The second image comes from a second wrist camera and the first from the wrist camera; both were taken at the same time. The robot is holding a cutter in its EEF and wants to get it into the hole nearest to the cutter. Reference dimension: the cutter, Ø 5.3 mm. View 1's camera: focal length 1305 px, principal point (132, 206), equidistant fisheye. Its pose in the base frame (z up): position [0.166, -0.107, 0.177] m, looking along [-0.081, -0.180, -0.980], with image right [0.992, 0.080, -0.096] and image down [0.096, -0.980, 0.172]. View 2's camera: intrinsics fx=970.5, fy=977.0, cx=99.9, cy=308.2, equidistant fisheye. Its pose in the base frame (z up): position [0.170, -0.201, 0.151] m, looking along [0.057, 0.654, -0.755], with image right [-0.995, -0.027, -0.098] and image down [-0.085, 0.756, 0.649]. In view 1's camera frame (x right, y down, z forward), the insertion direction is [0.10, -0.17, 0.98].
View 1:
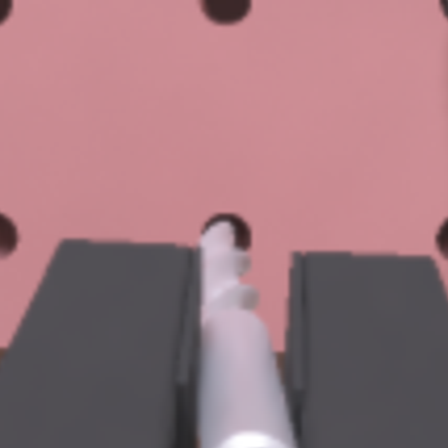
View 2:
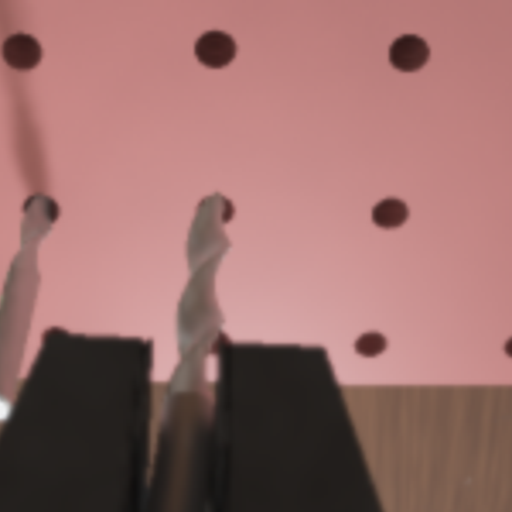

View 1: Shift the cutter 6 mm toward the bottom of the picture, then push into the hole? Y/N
No. Swing the cutter's tail end 3.3 degrees left, pivoting on its leading end. Then make that move, and push it straight in.
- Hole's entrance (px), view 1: (226, 238)
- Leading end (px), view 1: (220, 247)
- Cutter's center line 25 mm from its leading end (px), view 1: (229, 312)
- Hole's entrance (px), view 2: (215, 49)
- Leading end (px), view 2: (213, 208)
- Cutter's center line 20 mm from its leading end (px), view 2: (200, 315)
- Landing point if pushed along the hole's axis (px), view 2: (213, 83)
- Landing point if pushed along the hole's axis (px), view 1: (228, 192)
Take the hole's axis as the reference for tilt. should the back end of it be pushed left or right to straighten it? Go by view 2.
right
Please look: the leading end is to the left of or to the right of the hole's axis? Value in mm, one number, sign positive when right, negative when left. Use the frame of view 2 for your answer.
0
